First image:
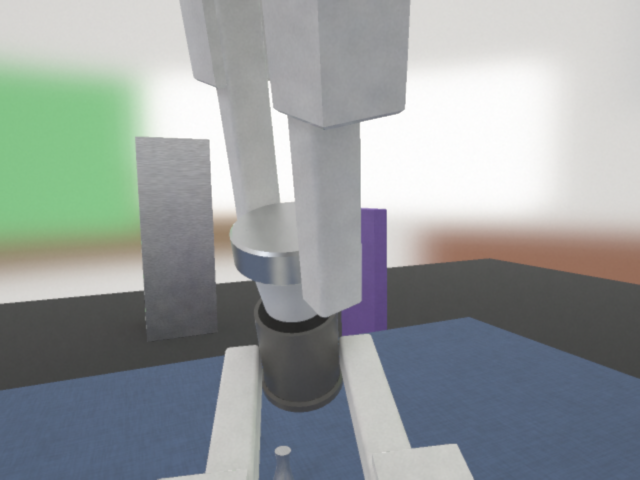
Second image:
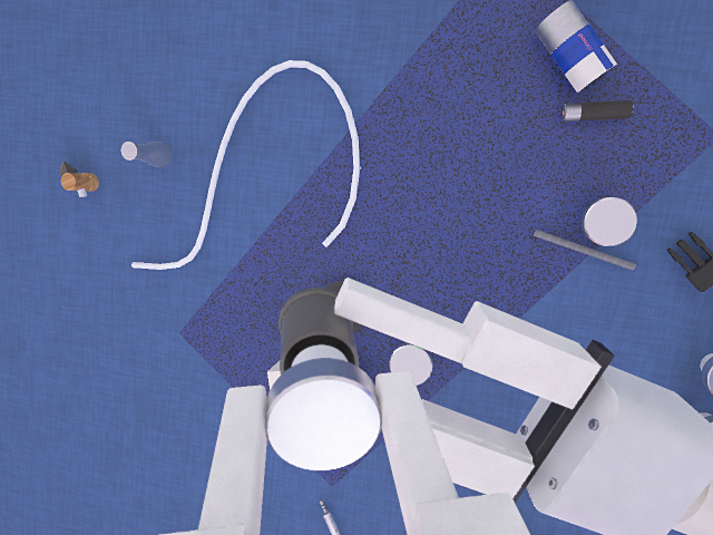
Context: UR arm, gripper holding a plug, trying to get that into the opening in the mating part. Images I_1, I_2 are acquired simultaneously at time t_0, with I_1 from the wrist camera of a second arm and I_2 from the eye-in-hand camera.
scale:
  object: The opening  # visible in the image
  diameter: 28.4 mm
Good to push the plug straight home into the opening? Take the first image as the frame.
Yes. It's lined up and straight, so slide it straight in.

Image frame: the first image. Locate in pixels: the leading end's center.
(295, 302)

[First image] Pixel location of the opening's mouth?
(295, 307)

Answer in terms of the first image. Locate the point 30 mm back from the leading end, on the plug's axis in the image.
(287, 232)

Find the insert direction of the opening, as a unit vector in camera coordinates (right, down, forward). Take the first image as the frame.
[0.05, 0.87, 0.49]

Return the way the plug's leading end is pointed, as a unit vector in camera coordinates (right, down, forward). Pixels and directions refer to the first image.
[0.05, 0.87, 0.49]

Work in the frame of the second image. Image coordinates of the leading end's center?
(320, 369)

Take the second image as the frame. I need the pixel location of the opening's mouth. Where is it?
(319, 366)

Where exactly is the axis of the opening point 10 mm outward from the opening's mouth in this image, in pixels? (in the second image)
(320, 381)

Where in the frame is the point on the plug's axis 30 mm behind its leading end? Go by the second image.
(324, 421)

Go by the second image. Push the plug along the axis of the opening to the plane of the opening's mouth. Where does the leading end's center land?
(319, 366)

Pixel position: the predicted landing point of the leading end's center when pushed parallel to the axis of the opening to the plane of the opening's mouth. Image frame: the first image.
(295, 307)

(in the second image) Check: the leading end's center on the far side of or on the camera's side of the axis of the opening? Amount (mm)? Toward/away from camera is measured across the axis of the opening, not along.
0.0 mm
